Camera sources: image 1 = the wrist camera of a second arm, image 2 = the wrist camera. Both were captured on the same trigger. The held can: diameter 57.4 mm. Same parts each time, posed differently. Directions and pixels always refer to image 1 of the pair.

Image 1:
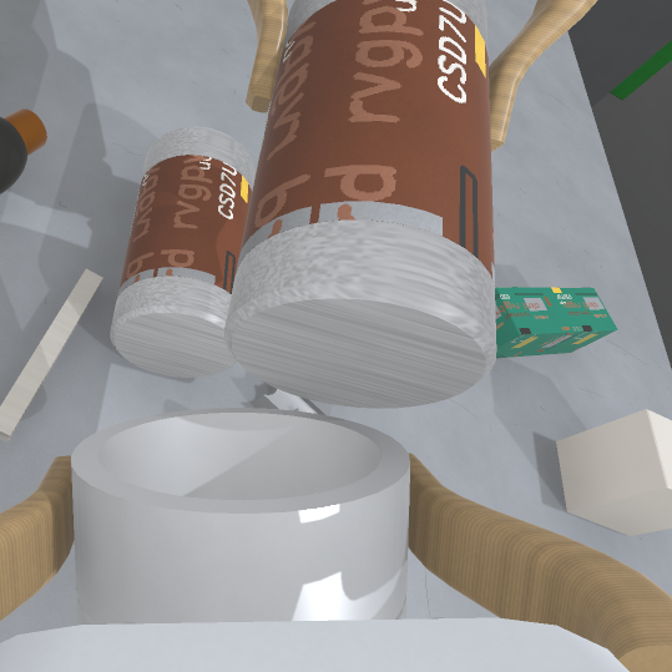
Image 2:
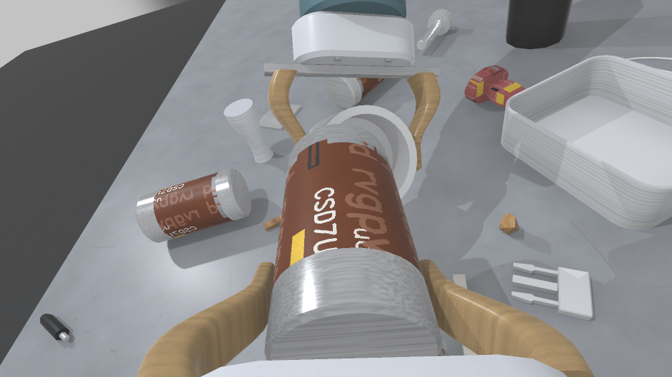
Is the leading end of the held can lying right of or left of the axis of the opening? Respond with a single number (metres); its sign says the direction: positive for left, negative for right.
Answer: -0.024
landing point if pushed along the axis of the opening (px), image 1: (350, 441)

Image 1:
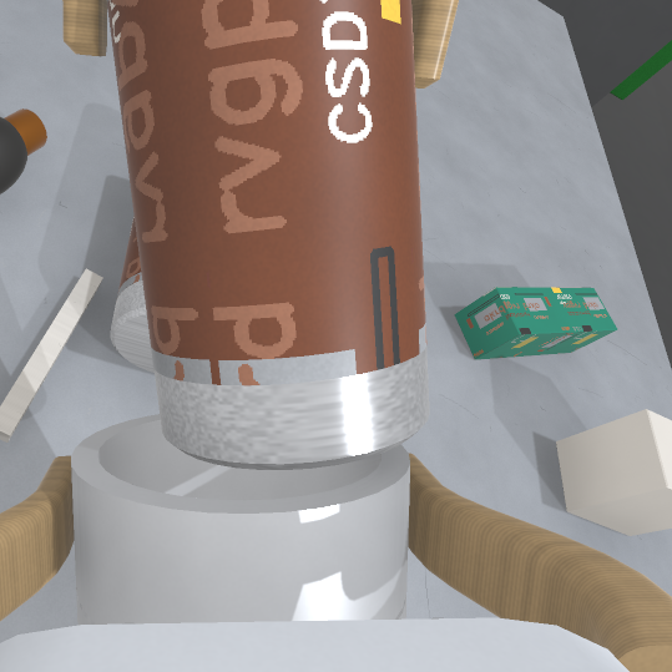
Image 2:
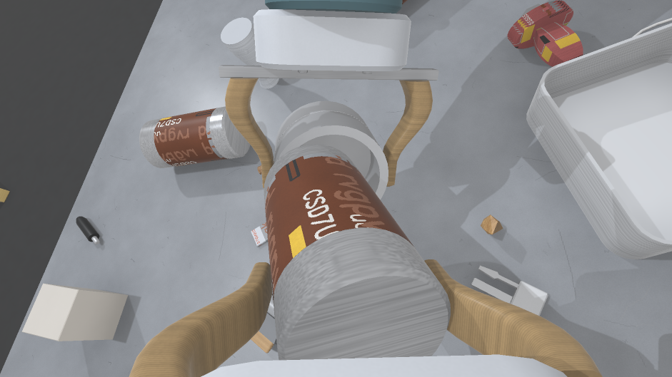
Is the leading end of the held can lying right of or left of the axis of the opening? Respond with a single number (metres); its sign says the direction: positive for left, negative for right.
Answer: -0.012
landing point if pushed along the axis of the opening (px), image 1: (291, 442)

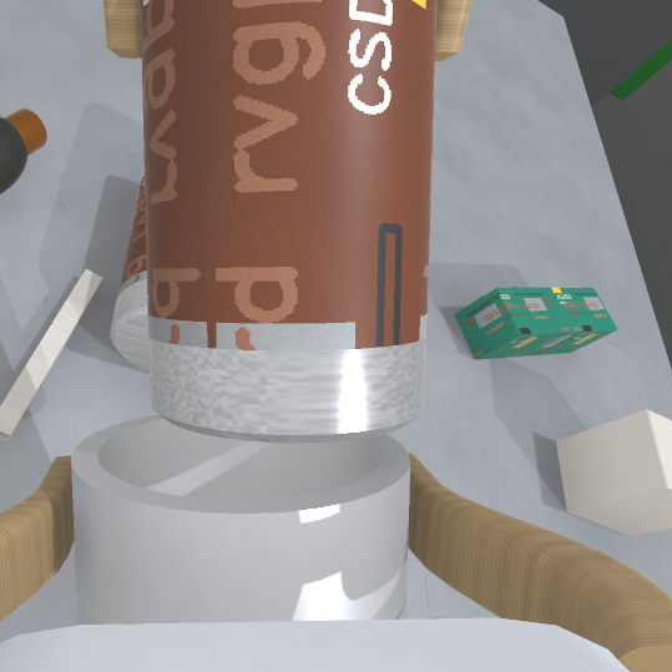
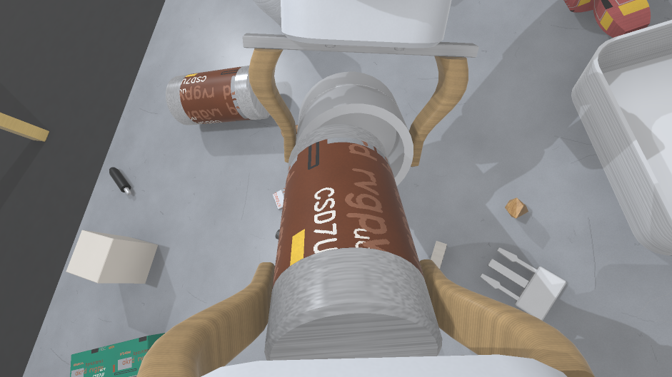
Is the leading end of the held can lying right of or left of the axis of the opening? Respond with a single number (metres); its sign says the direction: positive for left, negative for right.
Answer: -0.010
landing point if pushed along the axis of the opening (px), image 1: (283, 445)

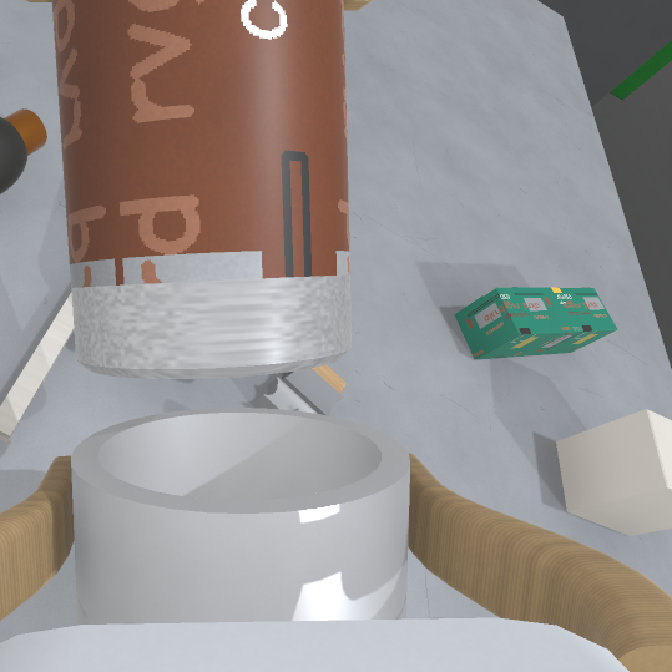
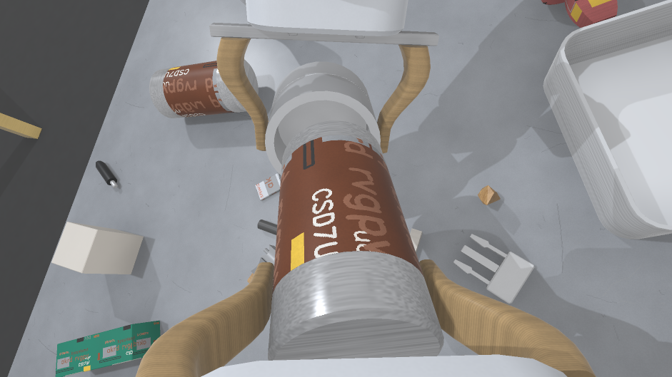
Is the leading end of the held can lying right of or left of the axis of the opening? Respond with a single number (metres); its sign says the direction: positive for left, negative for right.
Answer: +0.005
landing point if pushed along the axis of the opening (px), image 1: (215, 447)

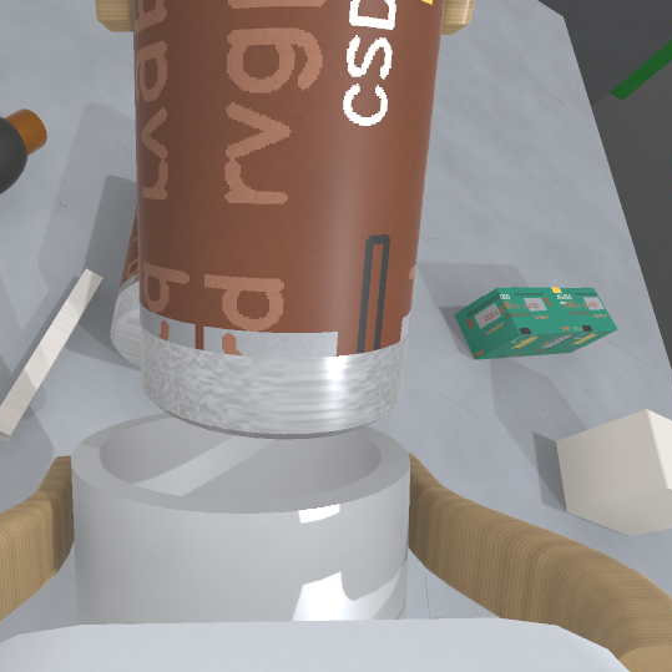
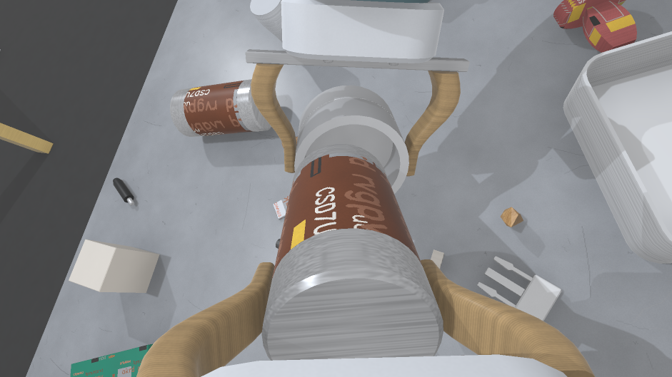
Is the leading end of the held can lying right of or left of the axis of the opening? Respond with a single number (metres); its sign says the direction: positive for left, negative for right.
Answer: -0.007
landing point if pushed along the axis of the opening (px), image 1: (268, 436)
